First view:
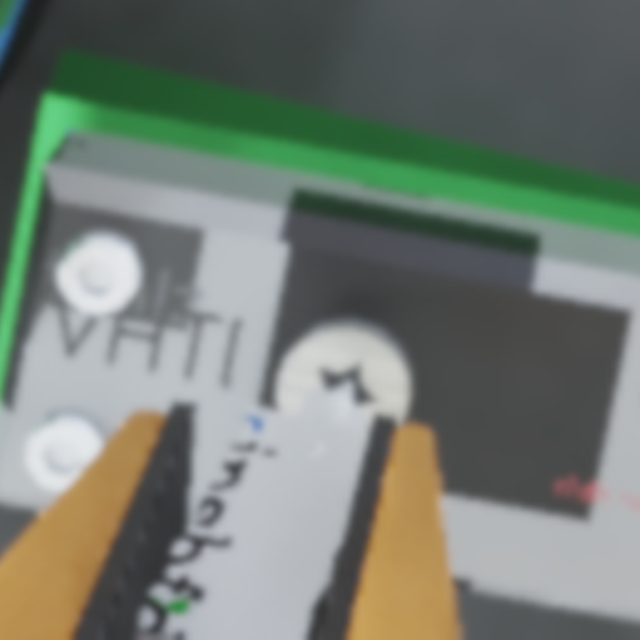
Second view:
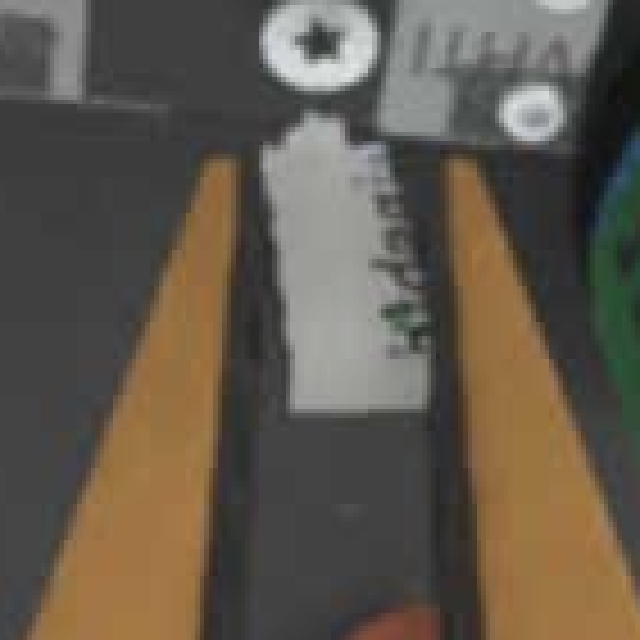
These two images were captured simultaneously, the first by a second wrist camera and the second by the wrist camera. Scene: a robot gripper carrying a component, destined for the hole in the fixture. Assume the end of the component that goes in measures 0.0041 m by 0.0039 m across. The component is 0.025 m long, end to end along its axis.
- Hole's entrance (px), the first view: x=343, y=392
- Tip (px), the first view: x=334, y=409
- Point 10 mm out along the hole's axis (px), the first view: x=321, y=471
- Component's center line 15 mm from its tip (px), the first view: x=265, y=557
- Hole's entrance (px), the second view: x=320, y=43
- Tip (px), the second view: x=315, y=133
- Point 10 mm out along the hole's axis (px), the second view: x=318, y=127
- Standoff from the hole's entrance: 7.4 mm
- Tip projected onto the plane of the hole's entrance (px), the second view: x=316, y=71
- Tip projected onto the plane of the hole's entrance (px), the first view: x=350, y=354

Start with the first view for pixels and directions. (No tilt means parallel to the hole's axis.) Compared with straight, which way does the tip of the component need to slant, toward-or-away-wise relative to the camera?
Away from the camera

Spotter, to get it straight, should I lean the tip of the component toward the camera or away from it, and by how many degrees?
Away from the camera, 6°

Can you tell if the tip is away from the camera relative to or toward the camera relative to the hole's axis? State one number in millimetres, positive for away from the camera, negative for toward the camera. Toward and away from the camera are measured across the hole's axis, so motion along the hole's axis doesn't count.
-2.6

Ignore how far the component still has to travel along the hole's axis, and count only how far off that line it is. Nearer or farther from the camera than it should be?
nearer
